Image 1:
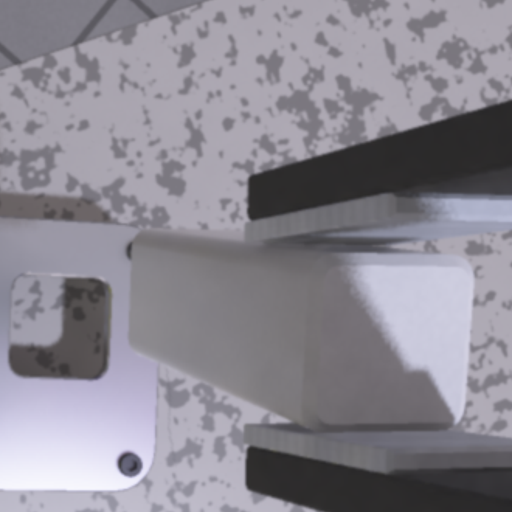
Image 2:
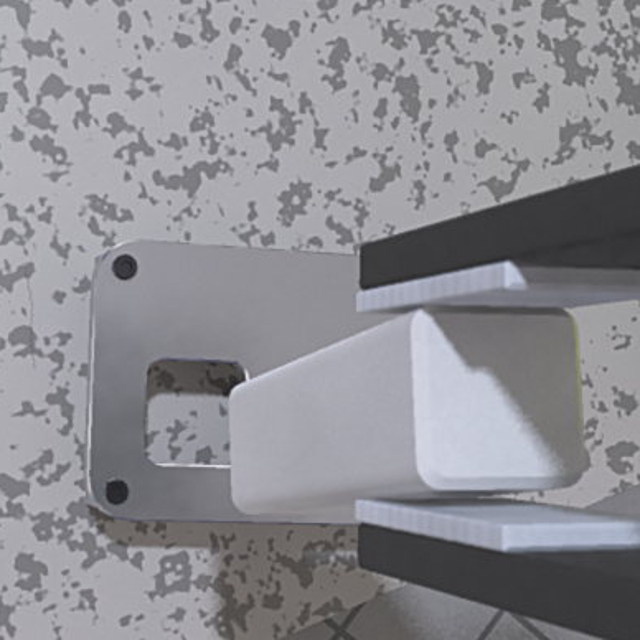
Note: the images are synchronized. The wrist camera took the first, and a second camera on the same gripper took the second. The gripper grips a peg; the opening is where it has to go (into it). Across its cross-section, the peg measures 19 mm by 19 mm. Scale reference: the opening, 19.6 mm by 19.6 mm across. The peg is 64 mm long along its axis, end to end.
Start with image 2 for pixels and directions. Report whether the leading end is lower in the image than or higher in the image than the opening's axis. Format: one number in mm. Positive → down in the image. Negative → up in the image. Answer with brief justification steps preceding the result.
Leading end at (289, 448), opening at (196, 412)
Gap along the axis ≈ 62.1 mm
Pushed straight in, it lands at (178, 438)
Its miss has a component of 27.0 px down in the image
Scale that way ≈ 5.29 px/mm
Offset = 27.0 / 5.29 = 5.1 mm
Answer: +5.1
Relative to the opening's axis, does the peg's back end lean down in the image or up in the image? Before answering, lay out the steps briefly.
Leading end at (289, 448)
50 mm back along its center line: (444, 410)
If it were straight, that would be at (443, 462)
The difference has a component of 52.2 px up in the image
At about 9.04 px/mm, that's 52.2 / 9.04 = 5.8 mm
Its back end leans asin(5.8 / 50) = 7° that way, so its leading end points down in the image
Answer: up
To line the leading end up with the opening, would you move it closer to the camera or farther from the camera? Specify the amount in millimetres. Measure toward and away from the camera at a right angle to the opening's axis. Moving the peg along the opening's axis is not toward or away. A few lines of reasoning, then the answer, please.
Image 2: leading end at (289, 448), opening at (196, 412)
Image 1: leading end at (188, 292), opening at (60, 326)
Let g be the gap along the axis, d the offset away from image 2's camera, and s the offset downward in image 2
s ≈ 5.1 mm
In image 2 it looks 13.7 mm out along the axis: 0.27 g + 0.96 d - 0.03 s = 13.7
In image 1 it looks 19.2 mm out along the axis: 0.25 g - 0.96 d + 0.07 s = 19.2
Solving: g = 62.9 mm, d = -3.3 mm
Answer: farther, 3.3 mm
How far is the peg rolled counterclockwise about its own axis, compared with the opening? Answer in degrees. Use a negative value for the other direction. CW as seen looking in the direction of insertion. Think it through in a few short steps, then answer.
Across its leading end, its midline runs from (287, 392) to (291, 505)
Matched to the opening, that would run from (289, 392) to (289, 505)
So it's rolled about 2° counterclockwise
Answer: +2
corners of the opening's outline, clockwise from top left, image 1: (12, 273), (111, 278), (107, 379), (9, 376)
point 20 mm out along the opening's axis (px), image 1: (88, 326)
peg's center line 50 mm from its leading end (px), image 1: (336, 330)
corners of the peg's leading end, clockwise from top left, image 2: (233, 392), (341, 392), (345, 504), (237, 506)
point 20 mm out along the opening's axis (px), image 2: (227, 413)
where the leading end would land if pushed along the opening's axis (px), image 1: (77, 301)
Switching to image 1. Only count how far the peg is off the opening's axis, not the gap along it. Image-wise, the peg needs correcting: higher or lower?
Lower
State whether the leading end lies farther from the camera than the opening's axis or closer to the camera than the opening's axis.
farther
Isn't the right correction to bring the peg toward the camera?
Yes
